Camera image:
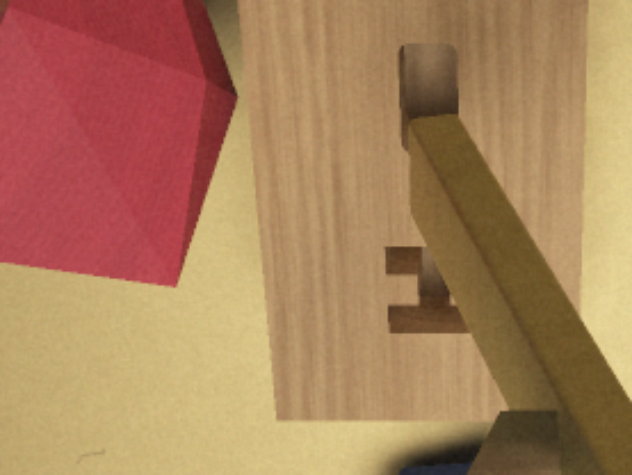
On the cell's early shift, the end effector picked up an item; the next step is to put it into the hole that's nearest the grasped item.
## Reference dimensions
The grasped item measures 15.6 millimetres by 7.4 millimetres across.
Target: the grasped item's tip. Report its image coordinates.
x=434, y=166
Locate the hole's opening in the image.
x=428, y=99
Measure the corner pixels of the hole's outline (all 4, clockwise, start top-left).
x=397, y=43, x=457, y=43, x=459, y=153, x=401, y=153
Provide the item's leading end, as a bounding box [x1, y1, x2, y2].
[407, 112, 459, 217]
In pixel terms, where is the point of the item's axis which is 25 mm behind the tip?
x=484, y=257
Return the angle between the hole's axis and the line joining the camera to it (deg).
18
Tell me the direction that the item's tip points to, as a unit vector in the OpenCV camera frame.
[-0.30, -0.61, 0.73]
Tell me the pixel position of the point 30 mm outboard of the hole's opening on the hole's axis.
x=418, y=170
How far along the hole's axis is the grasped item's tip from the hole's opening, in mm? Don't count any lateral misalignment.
19.9 mm
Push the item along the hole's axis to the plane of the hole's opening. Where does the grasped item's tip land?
x=440, y=119
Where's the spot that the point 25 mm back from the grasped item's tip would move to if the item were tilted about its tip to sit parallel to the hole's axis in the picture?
x=425, y=236
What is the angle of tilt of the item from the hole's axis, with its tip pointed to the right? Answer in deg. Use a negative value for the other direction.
-18
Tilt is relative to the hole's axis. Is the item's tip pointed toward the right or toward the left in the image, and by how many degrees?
Toward the left, 18°
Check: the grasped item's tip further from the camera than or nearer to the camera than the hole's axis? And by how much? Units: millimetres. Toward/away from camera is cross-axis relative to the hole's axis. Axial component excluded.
2.8 mm further
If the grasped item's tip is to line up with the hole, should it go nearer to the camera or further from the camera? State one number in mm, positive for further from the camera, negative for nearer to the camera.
-2.8
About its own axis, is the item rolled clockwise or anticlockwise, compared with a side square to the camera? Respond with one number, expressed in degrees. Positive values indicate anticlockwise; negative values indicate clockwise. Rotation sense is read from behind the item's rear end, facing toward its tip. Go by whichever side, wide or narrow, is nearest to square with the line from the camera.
-25
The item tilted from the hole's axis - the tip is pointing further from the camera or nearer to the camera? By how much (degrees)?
6° nearer
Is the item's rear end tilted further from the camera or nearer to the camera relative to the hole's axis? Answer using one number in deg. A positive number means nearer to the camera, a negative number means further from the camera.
-6
